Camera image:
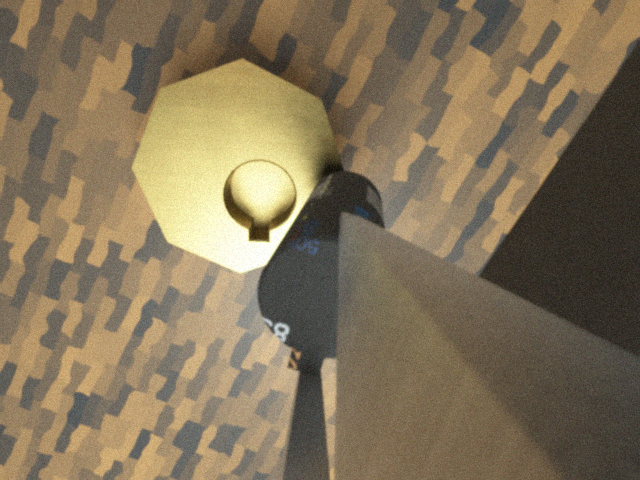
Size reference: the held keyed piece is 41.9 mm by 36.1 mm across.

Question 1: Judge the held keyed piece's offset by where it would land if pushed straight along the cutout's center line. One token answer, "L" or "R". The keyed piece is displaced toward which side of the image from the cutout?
R
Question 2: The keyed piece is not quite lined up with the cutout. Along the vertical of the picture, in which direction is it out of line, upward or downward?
Downward
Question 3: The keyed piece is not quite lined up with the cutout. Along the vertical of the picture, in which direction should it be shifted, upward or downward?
Upward
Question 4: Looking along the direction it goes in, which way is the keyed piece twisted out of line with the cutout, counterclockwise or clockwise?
It's twisted 11° clockwise out of line.
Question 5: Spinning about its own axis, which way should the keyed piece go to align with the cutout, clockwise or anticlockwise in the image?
It should go anticlockwise.
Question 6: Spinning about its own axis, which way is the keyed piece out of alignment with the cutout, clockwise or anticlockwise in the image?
It's out clockwise.
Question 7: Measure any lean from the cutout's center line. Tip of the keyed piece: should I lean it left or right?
Left.
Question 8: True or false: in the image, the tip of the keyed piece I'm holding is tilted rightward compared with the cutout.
True
